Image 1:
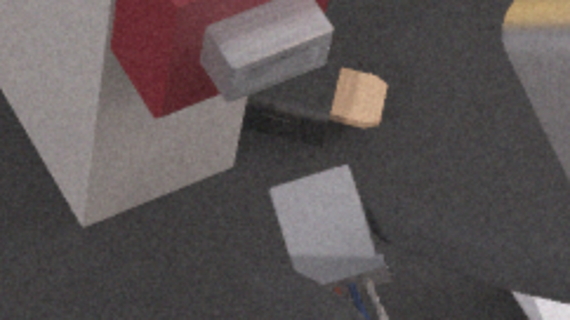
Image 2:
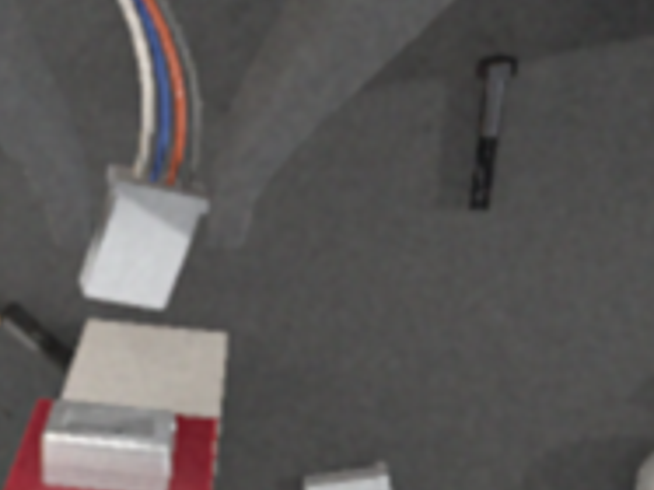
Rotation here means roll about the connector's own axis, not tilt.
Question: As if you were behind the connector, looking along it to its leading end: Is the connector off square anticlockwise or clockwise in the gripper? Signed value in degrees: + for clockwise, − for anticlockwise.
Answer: -12
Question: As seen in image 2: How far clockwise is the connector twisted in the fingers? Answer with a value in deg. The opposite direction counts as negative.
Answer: -12
